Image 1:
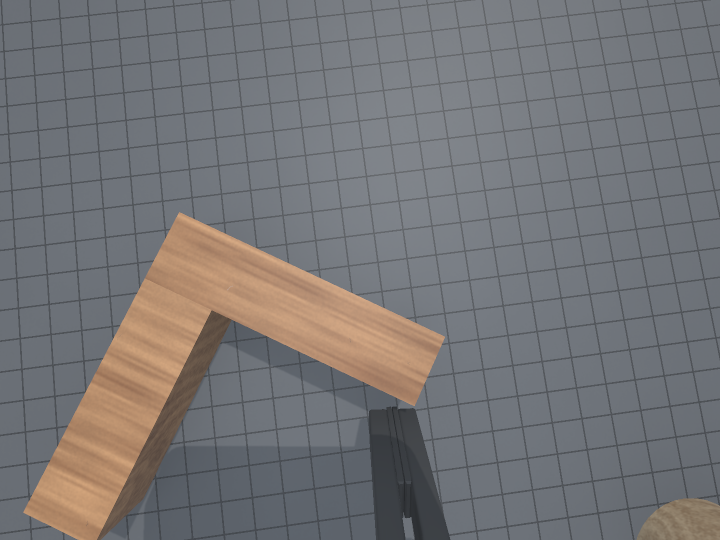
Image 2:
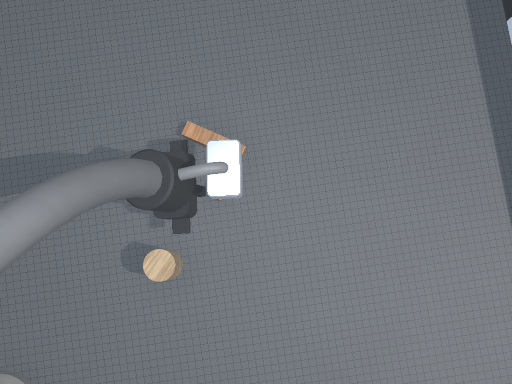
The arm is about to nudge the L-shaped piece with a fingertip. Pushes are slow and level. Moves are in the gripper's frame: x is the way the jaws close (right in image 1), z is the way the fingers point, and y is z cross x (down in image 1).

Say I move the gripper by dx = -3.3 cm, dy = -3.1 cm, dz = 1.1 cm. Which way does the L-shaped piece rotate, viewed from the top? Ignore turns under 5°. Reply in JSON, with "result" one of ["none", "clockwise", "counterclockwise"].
{"result": "counterclockwise"}
